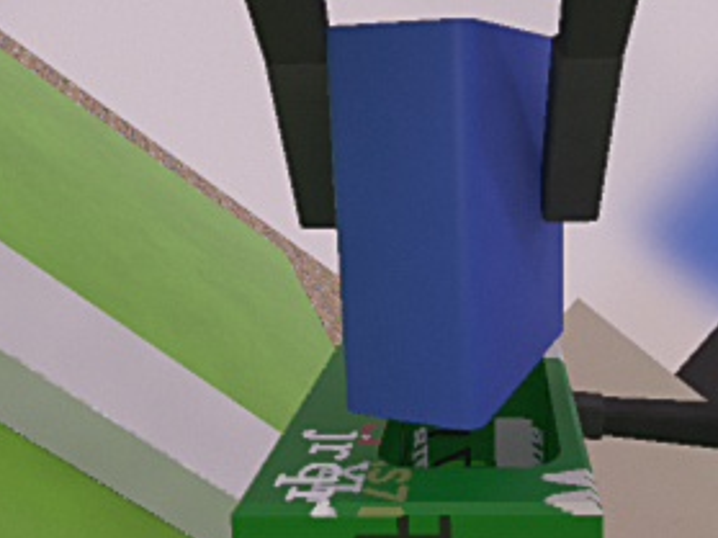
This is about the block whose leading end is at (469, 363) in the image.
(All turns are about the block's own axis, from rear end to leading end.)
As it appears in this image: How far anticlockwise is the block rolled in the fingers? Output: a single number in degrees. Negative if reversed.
-23.3

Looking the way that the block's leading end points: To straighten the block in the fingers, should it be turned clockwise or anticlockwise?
Anticlockwise

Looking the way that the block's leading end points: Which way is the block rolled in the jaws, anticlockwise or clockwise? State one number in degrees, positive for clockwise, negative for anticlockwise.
23.3

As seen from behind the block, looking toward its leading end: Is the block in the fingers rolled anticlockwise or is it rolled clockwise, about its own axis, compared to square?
Clockwise
